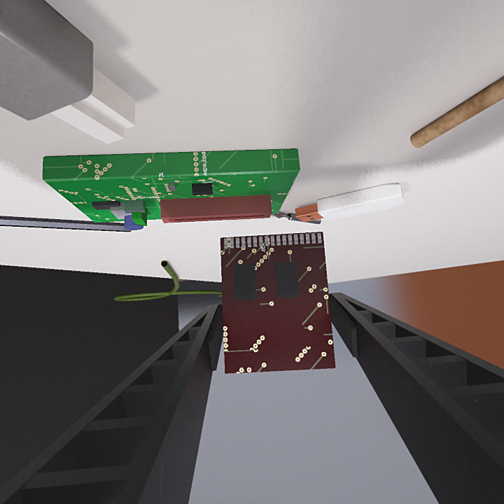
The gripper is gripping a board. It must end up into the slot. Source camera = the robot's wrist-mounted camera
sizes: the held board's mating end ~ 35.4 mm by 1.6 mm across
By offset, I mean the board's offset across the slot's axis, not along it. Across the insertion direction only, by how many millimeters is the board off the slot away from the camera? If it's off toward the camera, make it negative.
-10.0 mm
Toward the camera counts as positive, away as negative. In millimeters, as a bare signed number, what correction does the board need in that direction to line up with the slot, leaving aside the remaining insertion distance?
-10.0
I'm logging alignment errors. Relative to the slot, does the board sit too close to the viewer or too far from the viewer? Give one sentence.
It sits too close to the viewer.
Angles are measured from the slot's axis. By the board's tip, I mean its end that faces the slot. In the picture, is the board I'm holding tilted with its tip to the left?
No
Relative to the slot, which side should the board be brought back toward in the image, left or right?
Left
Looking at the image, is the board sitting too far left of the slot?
No
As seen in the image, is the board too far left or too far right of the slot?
Too far right
